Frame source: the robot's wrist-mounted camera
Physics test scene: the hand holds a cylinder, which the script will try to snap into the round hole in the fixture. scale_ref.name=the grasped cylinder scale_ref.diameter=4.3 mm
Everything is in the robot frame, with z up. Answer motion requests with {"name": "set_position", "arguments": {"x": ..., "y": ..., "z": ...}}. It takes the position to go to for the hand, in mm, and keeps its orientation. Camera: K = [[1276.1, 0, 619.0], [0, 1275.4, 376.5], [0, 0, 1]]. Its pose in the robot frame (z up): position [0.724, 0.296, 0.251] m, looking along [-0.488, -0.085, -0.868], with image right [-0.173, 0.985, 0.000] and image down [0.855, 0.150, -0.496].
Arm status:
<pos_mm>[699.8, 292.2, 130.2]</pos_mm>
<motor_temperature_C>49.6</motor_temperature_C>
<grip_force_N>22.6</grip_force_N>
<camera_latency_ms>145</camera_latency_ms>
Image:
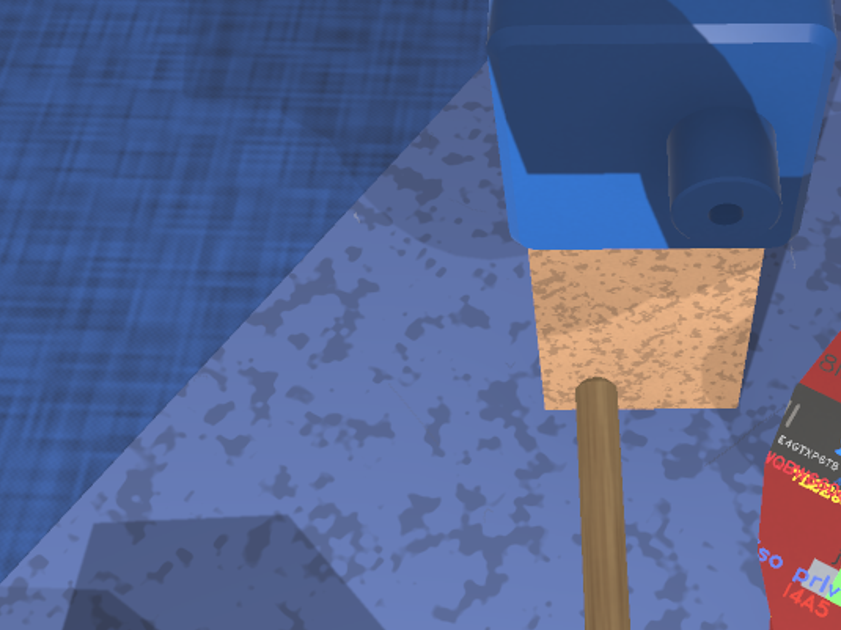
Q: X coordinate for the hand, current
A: 699.8

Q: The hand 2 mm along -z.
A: {"name": "set_position", "arguments": {"x": 699.8, "y": 292.2, "z": 128.2}}

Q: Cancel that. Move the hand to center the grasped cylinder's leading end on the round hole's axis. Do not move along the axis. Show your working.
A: Now at [699.8, 292.2, 130.2]
Move by [-3.0, 16.0, -15.5]
x: 699.8 - 3.0 = 696.8
y: 292.2 + 16.0 = 308.2
z: 130.2 - 15.5 = 114.7
So: {"name": "set_position", "arguments": {"x": 696.8, "y": 308.2, "z": 114.7}}
